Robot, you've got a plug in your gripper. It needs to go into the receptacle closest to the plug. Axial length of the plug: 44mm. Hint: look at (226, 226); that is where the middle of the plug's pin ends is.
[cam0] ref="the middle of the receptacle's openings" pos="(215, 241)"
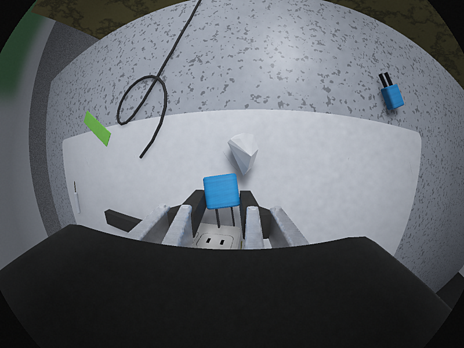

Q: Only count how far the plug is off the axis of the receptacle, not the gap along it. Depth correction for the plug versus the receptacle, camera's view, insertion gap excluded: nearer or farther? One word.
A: farther

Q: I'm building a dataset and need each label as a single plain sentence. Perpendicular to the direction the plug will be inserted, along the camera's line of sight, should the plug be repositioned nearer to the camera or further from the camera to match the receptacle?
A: It should be repositioned further from the camera.

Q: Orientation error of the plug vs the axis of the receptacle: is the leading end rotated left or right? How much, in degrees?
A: 7 degrees right

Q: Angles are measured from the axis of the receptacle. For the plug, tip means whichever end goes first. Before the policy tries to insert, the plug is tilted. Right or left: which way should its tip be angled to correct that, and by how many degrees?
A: Left, 7 degrees

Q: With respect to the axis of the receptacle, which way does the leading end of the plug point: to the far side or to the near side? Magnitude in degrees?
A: 16 degrees to the near side

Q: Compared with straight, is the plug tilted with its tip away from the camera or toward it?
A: It's tilted with its tip toward the camera.

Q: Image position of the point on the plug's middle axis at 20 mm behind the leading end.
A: (223, 203)

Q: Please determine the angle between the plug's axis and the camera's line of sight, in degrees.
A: 76

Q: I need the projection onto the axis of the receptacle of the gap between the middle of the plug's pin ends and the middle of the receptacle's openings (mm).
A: 17.6

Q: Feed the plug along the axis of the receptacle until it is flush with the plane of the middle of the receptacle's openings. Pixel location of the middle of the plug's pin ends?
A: (226, 243)

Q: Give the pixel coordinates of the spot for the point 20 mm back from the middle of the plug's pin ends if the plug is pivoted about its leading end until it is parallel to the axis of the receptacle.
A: (226, 205)

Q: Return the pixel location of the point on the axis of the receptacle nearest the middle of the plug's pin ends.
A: (214, 224)
